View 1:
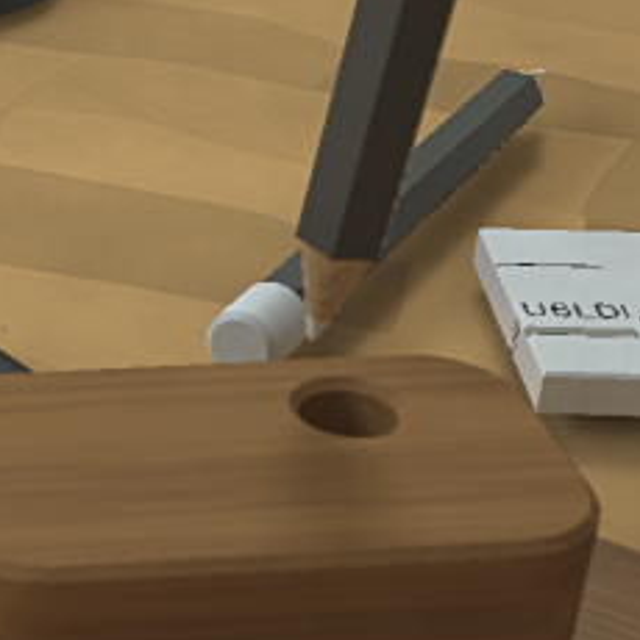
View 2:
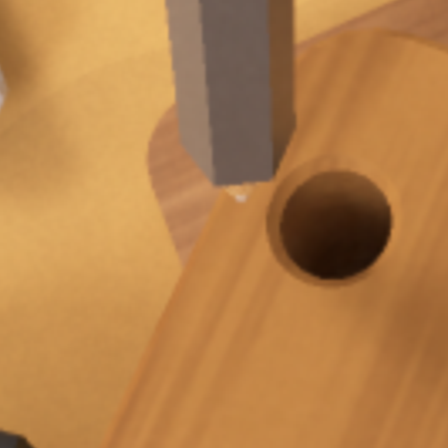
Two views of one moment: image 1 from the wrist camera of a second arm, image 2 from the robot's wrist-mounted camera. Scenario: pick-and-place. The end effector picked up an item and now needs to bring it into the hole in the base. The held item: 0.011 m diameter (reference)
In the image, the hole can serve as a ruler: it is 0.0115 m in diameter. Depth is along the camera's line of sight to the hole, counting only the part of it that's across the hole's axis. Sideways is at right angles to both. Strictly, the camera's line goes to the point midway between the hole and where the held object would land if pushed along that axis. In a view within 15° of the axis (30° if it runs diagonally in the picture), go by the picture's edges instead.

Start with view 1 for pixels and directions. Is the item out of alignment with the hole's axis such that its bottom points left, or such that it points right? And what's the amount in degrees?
6° left
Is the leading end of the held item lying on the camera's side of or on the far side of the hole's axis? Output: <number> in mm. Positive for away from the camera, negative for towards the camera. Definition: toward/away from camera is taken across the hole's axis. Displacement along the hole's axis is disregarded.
6.8
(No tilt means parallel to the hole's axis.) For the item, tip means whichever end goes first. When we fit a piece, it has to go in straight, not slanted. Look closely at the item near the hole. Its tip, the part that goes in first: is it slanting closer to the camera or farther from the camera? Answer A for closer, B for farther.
B
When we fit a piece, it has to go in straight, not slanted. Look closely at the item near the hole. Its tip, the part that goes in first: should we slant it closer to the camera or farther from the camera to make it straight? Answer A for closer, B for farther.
A
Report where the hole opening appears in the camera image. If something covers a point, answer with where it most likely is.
(349, 406)
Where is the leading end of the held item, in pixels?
(312, 337)
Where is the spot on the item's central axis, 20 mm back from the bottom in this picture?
(352, 196)
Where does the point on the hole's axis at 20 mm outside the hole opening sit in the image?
(372, 252)
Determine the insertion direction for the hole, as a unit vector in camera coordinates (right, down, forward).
[0.01, 0.85, 0.52]
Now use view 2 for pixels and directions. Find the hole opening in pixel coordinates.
(334, 219)
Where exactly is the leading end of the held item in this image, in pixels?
(241, 195)
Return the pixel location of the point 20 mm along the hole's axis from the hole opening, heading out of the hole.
(299, 138)
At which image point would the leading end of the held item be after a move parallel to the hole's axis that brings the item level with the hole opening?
(250, 213)
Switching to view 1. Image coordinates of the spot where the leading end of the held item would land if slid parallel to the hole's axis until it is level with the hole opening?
(308, 372)
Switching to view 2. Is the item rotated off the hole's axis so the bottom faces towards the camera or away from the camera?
away
